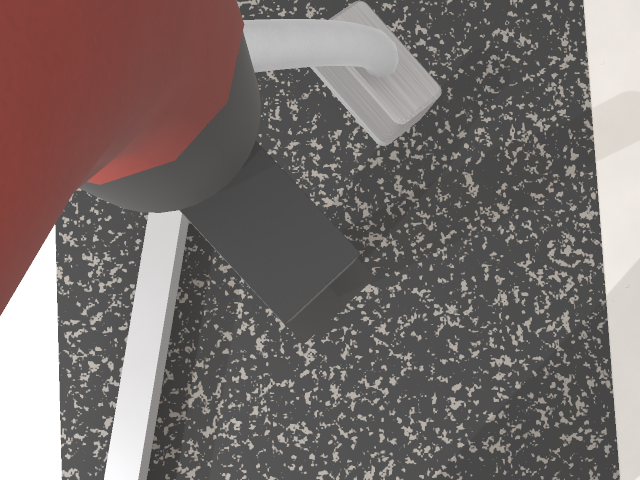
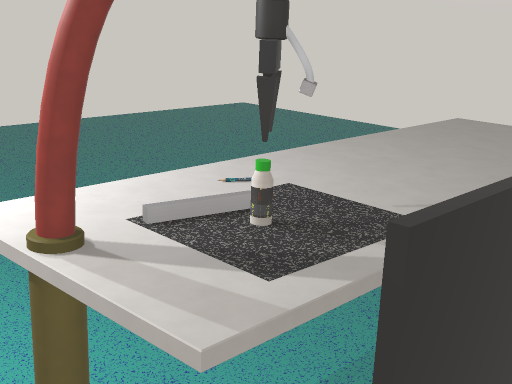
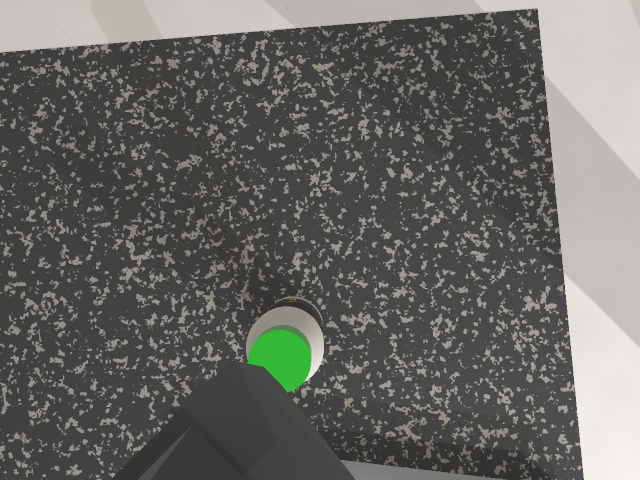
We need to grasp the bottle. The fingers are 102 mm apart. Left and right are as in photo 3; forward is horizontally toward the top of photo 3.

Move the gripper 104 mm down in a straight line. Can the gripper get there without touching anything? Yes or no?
No
